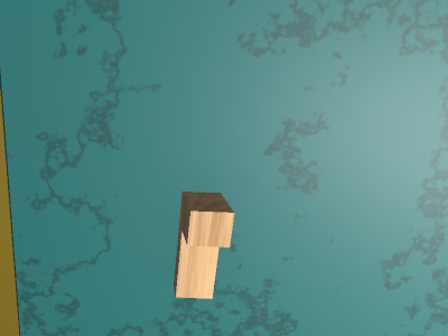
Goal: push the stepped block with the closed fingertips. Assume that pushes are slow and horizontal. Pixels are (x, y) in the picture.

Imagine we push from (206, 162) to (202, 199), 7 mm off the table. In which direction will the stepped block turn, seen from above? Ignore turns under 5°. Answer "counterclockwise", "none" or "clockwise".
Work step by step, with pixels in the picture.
In the picture, it goes mostly down.
The center of mass is at (200, 238). Projected to the push's height, it's at (198, 234).
The push's line passes through the center of mass.
Pushing down, through the center of mass, slides it with almost no turn.
Answer: none
